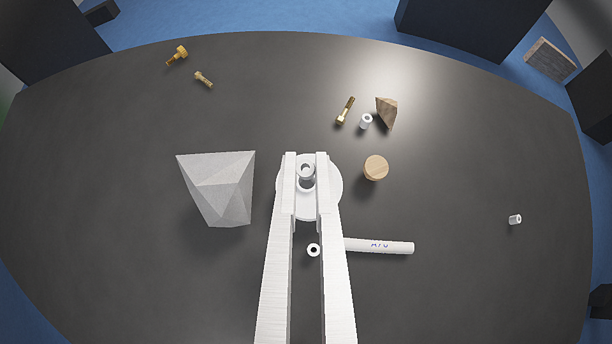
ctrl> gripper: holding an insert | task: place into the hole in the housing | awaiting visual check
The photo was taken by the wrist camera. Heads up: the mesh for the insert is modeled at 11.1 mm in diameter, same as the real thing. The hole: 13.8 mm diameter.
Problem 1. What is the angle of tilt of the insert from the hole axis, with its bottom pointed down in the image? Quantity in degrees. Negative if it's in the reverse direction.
-9
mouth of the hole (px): (306, 180)
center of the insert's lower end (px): (306, 171)
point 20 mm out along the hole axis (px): (307, 173)
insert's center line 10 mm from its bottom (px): (305, 168)
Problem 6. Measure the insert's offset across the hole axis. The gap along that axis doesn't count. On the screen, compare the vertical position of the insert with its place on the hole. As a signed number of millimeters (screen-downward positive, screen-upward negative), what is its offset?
+4.5 mm
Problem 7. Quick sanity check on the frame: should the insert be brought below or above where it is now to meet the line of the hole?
Above
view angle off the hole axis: 15°
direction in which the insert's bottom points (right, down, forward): [0.05, 0.14, 0.99]
